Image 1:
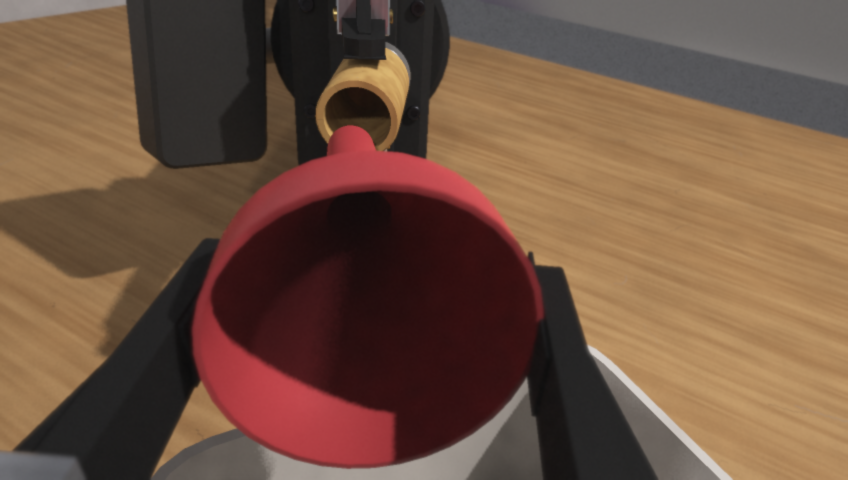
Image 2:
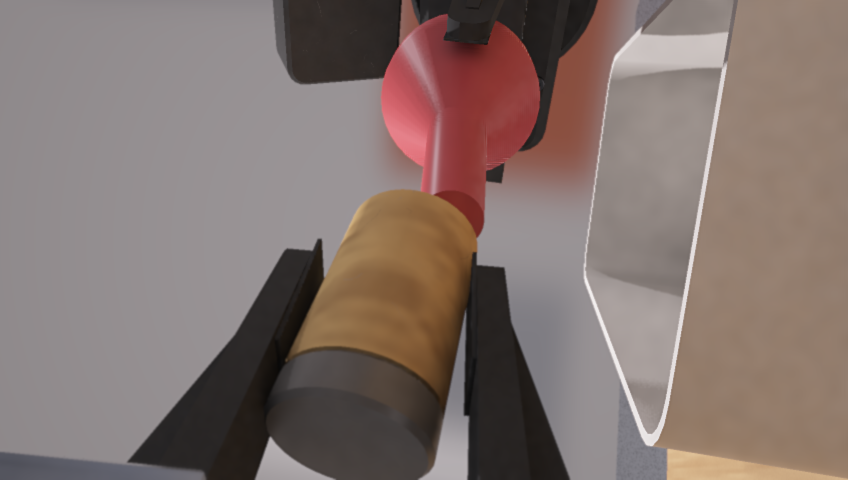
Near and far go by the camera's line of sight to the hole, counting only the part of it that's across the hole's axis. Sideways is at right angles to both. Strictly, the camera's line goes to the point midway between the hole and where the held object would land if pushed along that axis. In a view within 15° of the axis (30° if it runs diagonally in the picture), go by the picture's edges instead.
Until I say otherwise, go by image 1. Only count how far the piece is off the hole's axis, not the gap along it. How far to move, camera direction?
4.7 mm toward the camera.

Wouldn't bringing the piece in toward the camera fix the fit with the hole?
Yes

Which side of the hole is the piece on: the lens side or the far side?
the far side

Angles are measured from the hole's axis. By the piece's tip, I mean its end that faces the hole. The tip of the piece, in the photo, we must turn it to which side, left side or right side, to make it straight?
right

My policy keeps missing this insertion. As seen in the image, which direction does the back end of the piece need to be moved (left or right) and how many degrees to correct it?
Left, 9 degrees

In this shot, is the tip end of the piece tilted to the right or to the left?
It's tilted to the left.

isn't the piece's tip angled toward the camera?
no

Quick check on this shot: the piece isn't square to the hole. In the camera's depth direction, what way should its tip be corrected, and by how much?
Toward the camera, 11°

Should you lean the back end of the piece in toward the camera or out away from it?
away
